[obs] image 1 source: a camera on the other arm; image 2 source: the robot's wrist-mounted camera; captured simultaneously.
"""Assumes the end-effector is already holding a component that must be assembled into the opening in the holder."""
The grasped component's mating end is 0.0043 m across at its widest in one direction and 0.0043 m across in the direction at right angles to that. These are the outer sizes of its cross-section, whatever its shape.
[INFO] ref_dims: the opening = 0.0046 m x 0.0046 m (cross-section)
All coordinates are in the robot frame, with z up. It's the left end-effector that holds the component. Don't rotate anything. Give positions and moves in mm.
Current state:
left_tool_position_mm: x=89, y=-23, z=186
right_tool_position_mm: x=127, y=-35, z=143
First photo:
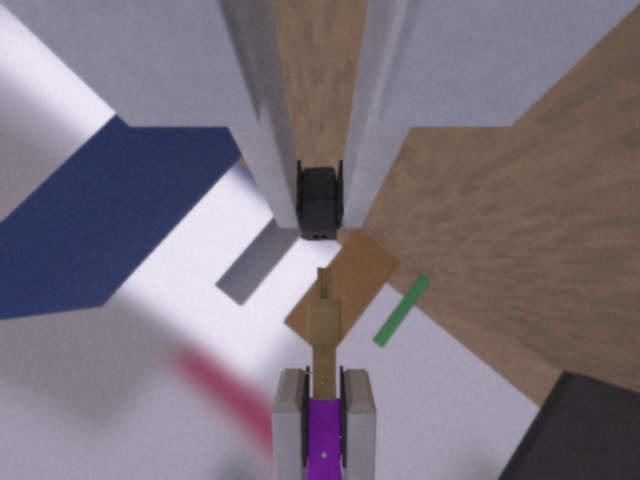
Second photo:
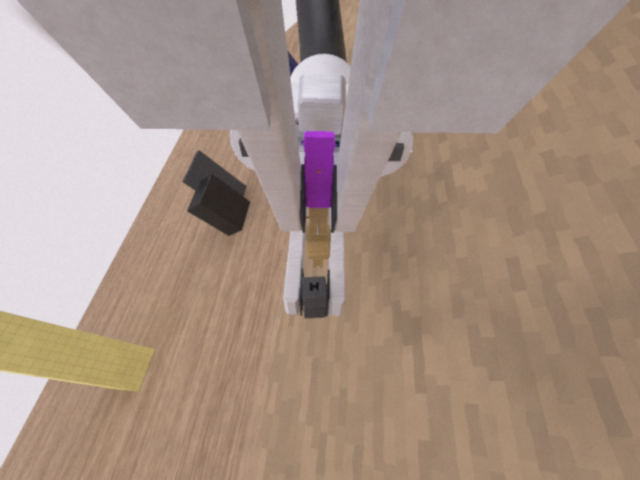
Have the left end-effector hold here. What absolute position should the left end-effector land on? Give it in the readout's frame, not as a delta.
x=89, y=-23, z=186
